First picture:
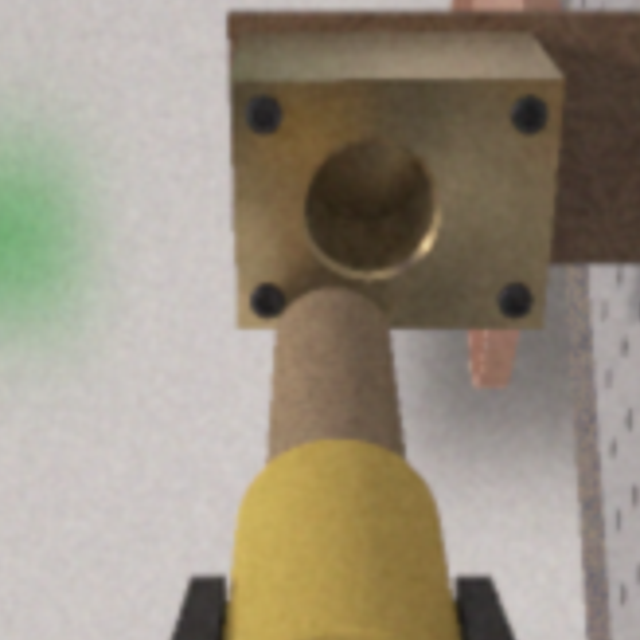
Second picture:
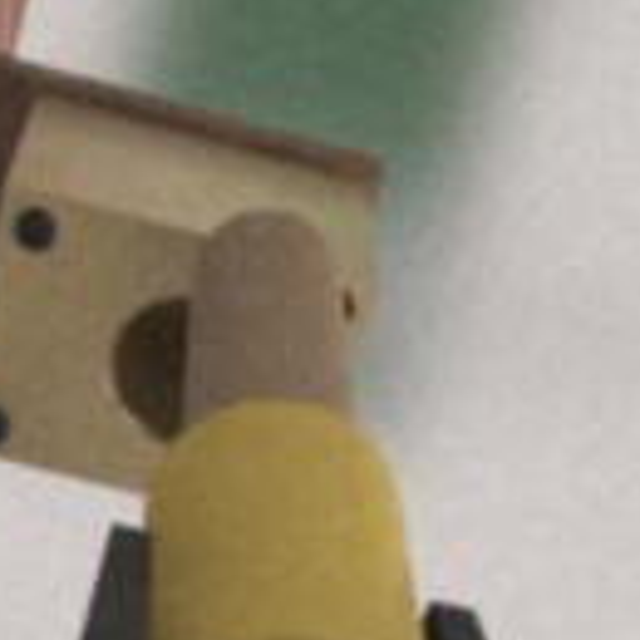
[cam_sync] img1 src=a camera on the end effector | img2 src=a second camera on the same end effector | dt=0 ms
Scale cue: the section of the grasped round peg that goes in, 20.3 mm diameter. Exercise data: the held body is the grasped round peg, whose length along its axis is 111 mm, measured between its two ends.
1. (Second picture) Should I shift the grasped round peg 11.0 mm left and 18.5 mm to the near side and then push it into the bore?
No. That move goes the wrong way. Move the grasped round peg 11.0 mm left and 18.5 mm to the far side. Then guide it straight in.
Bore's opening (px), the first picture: [369, 210]
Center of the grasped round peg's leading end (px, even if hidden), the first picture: [332, 342]
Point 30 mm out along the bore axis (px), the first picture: [377, 268]
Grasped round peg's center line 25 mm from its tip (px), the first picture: [334, 401]
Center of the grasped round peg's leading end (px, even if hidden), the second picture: [266, 277]
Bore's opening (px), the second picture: [186, 373]
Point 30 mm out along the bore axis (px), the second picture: [178, 467]
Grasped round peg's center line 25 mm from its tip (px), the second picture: [268, 351]
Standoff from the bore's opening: 8.1 mm
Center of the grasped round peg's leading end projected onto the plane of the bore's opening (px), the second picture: [265, 256]
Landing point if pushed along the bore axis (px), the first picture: [332, 325]
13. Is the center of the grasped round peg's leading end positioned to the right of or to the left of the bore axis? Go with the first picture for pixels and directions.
Left
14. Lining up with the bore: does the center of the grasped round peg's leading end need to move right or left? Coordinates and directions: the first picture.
Right
